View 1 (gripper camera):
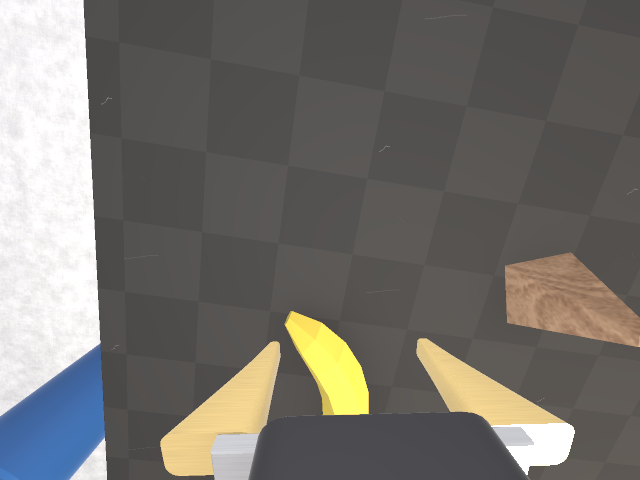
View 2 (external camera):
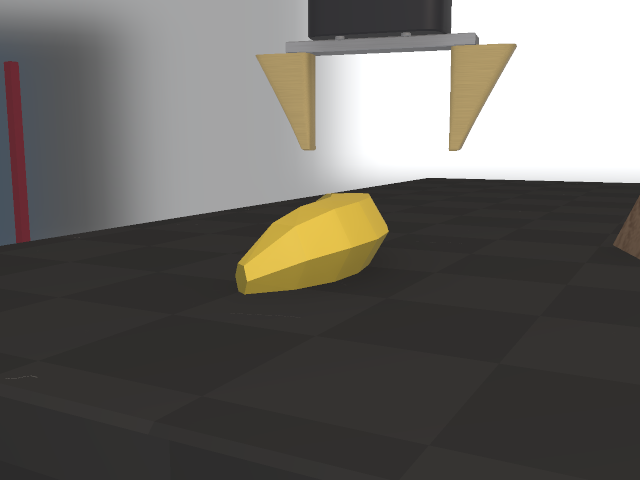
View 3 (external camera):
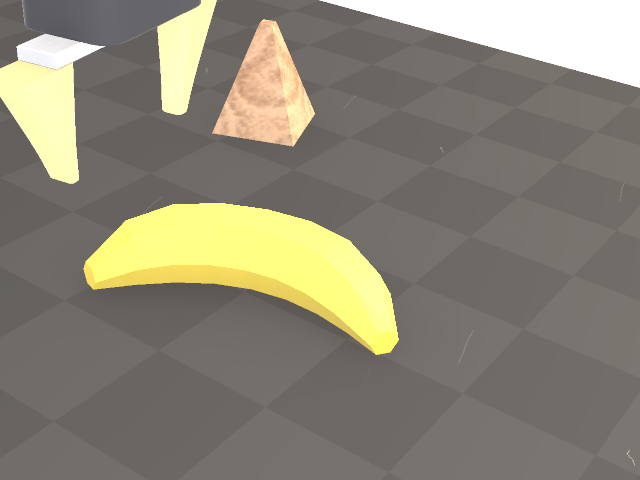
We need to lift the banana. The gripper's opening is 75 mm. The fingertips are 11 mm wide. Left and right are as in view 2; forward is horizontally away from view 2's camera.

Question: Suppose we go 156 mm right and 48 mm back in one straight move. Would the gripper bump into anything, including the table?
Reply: Yes
